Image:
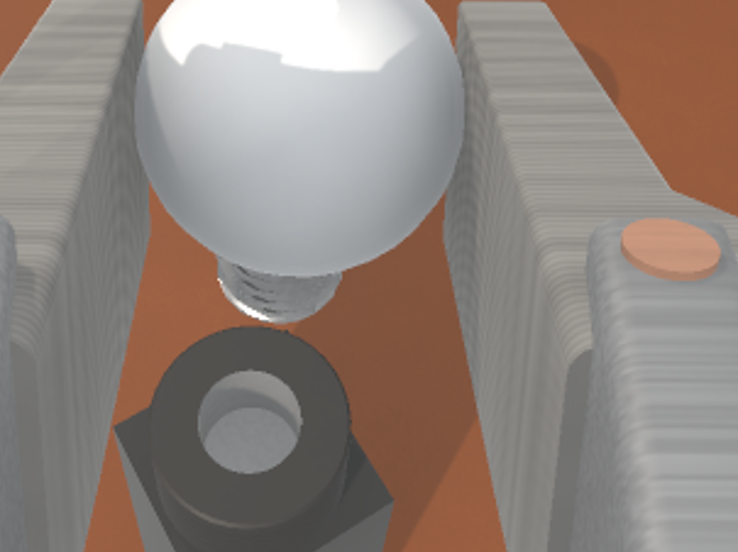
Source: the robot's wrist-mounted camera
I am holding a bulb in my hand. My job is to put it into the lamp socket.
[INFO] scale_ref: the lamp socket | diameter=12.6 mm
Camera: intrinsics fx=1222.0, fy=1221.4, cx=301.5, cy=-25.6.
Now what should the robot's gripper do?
Tilt the bulb's tail end 3° left, pivoting on its leading end. Move the bulb 3.2 mm left and 2.2 mm to the far side. Then guide it straight in.
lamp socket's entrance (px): (249, 420)
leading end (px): (278, 266)
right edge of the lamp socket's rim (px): (301, 419)
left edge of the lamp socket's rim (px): (197, 421)
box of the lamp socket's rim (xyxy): [198, 370, 301, 473]
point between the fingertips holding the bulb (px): (298, 124)
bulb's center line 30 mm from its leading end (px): (302, 84)
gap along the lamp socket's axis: 44.0 mm
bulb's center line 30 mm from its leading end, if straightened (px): (281, 77)
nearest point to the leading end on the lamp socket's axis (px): (244, 245)
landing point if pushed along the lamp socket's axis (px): (276, 438)
